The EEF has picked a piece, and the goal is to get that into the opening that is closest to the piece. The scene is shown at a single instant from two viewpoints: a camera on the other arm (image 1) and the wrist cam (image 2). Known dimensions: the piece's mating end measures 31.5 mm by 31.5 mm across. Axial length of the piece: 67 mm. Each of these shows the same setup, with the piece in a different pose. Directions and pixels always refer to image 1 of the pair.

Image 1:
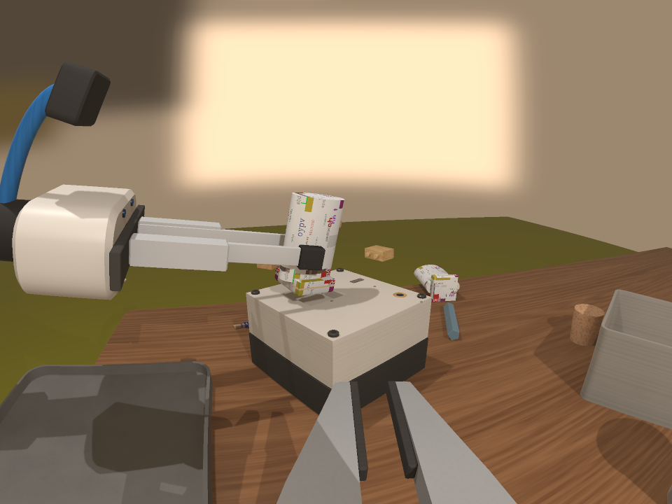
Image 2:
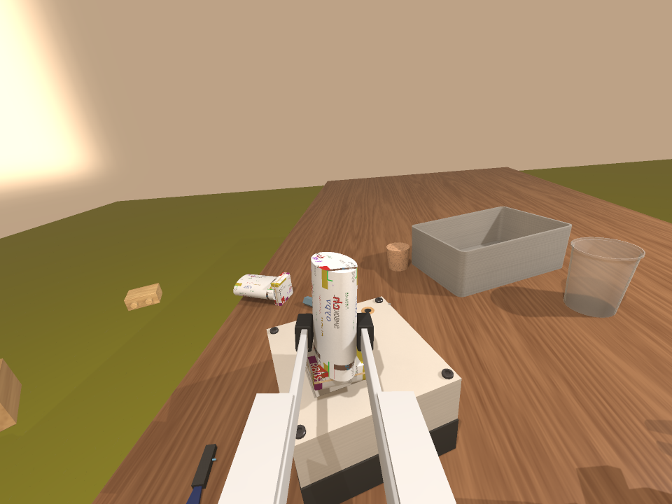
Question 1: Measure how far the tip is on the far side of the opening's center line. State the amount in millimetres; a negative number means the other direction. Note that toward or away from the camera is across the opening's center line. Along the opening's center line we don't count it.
-4.3

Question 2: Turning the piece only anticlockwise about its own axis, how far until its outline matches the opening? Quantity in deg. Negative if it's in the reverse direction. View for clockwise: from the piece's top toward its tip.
+2

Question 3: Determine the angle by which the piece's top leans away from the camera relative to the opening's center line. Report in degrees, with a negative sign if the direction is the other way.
-2

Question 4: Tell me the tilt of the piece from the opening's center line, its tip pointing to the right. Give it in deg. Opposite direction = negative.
-11

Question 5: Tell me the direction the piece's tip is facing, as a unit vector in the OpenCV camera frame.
[-0.19, 0.95, 0.26]

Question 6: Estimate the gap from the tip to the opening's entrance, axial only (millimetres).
8.1 mm

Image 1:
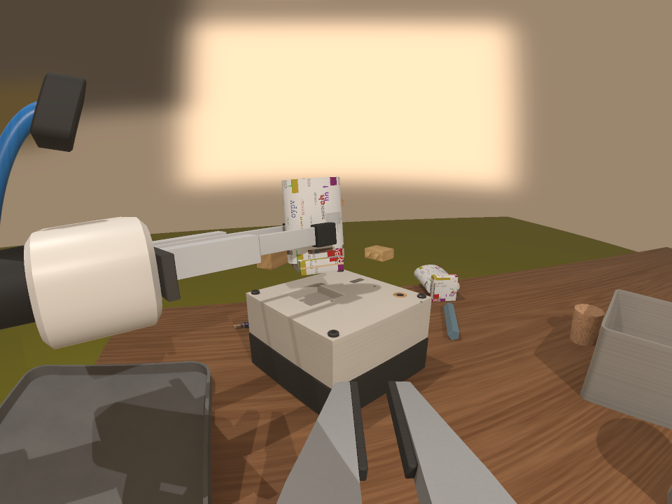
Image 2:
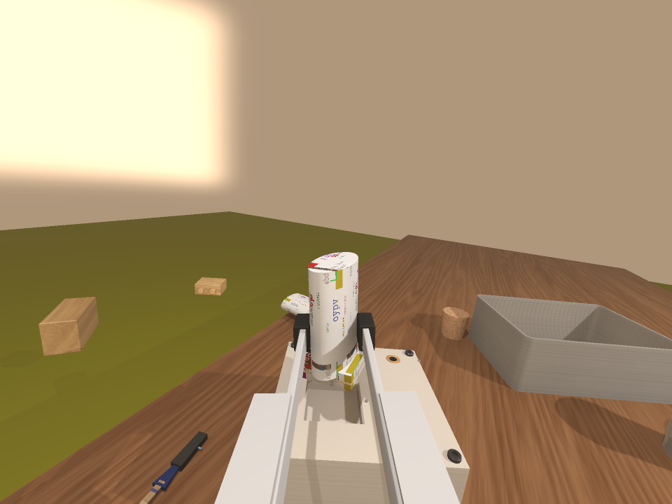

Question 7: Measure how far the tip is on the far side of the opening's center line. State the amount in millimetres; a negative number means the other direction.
+2.3

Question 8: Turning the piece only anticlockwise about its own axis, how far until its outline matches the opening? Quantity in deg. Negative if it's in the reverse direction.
+24

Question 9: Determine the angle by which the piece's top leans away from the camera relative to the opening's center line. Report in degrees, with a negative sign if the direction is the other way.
+4

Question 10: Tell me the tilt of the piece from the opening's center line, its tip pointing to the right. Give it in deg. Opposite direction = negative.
+3

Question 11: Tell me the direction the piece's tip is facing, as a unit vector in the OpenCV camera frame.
[0.06, 0.98, 0.17]

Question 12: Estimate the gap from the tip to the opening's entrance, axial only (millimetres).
18.8 mm
